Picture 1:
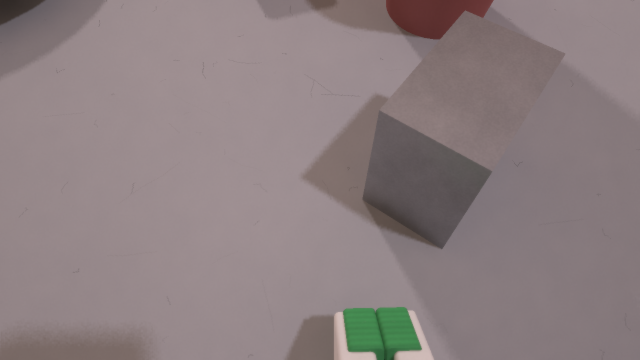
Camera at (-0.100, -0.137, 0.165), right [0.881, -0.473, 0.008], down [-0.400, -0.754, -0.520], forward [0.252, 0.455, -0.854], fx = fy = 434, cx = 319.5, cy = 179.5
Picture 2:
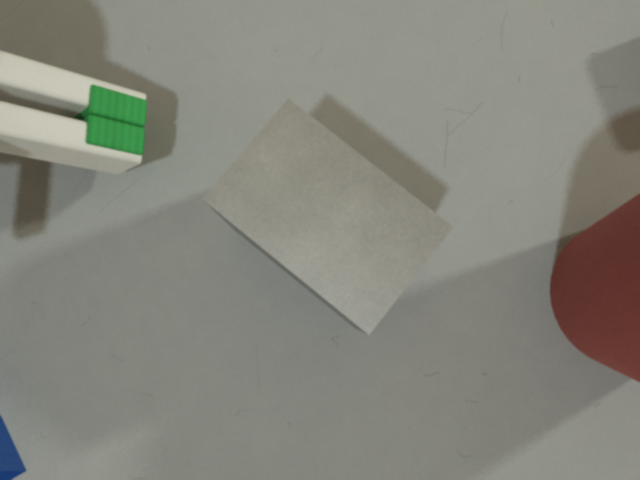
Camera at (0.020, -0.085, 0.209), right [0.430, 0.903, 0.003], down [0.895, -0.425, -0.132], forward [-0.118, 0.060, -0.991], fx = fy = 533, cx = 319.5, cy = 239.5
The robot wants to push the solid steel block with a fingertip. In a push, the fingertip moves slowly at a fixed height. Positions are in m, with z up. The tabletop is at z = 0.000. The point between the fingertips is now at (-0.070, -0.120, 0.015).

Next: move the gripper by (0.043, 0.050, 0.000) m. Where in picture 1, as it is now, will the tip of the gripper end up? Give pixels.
(399, 176)

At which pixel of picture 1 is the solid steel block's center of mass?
(453, 134)

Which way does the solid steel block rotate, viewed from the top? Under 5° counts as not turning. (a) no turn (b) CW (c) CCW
b
